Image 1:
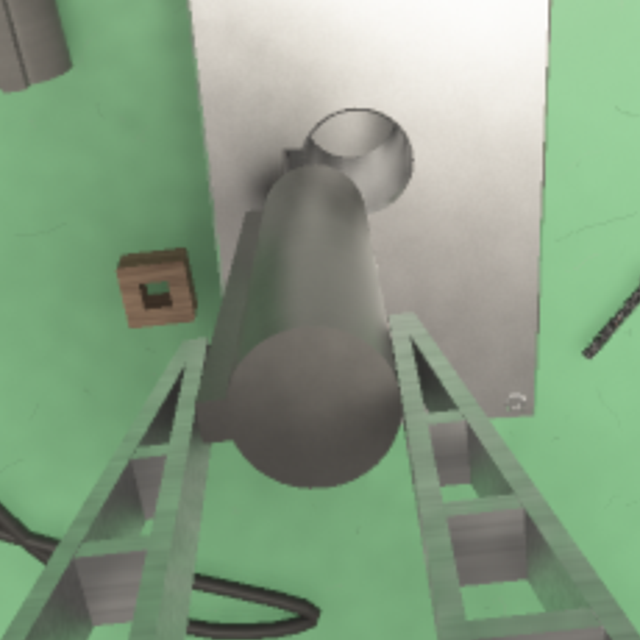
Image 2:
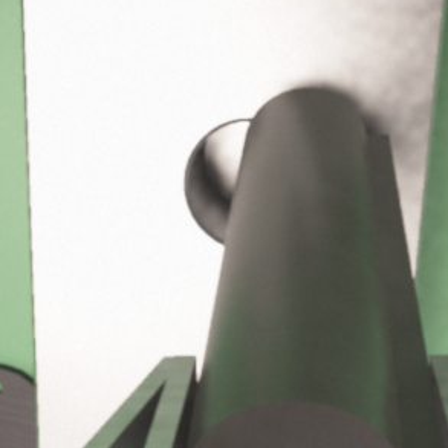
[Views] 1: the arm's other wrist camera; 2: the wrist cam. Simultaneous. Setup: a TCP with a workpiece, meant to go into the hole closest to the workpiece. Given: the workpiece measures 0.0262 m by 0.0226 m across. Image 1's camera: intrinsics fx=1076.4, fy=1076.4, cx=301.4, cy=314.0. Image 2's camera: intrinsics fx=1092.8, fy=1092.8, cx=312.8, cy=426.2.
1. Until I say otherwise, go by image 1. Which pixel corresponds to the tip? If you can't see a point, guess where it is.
[314, 215]
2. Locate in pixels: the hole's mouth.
[356, 163]
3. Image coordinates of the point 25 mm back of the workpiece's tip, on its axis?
[314, 245]
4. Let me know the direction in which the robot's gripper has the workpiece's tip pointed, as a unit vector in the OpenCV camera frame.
[0.01, -0.32, 0.95]
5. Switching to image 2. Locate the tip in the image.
[305, 150]
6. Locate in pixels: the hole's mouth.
[249, 186]
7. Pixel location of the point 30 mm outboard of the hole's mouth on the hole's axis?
[240, 220]
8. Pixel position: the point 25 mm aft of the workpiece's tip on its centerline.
[303, 201]
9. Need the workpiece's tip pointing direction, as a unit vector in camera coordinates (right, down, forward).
[0.00, -0.54, 0.84]
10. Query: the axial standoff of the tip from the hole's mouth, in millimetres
8.0
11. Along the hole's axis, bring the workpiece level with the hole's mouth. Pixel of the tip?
[305, 144]
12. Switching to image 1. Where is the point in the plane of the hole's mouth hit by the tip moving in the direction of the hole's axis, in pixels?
[314, 201]
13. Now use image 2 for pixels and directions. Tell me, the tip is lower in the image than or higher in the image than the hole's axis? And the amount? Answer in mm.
7.8 mm higher
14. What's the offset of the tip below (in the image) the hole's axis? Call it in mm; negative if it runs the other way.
-7.8
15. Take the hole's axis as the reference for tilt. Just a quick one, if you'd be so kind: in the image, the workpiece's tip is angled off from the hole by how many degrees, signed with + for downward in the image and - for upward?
-10°
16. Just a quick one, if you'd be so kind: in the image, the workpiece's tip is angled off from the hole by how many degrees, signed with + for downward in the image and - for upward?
-10°
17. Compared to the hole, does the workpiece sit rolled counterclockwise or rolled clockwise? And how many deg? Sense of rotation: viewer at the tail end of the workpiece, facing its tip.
4° counterclockwise
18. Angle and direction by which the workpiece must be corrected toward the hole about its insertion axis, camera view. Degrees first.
4° clockwise
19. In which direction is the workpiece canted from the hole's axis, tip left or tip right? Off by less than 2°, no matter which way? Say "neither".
neither
